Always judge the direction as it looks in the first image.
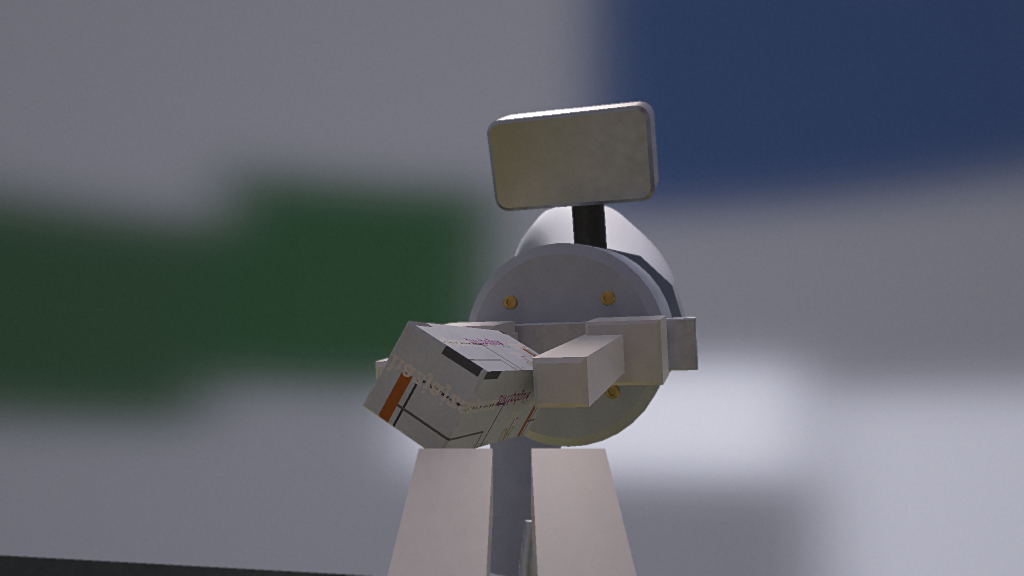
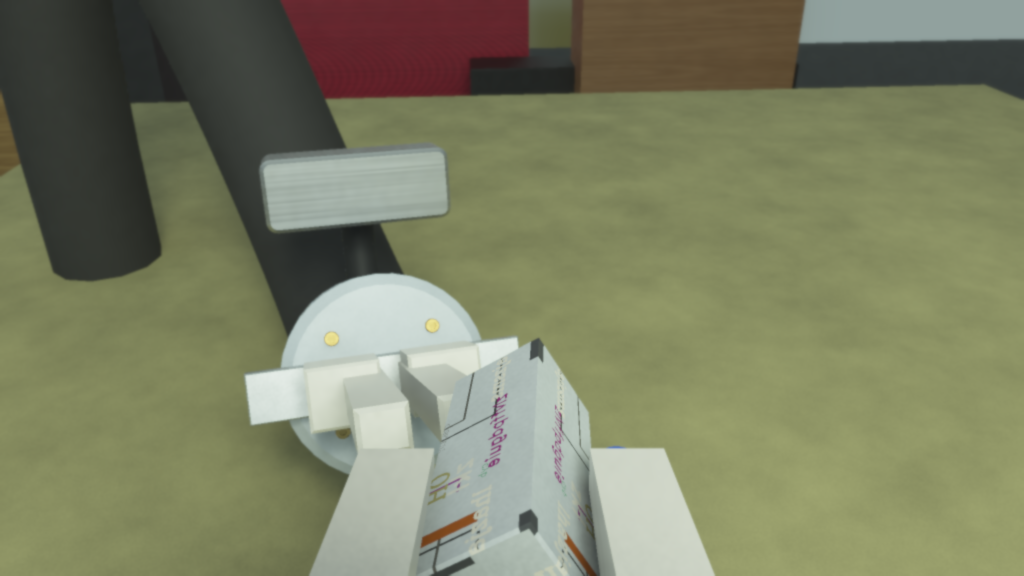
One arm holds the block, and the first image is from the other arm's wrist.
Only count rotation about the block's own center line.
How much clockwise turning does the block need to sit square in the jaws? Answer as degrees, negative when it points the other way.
-32
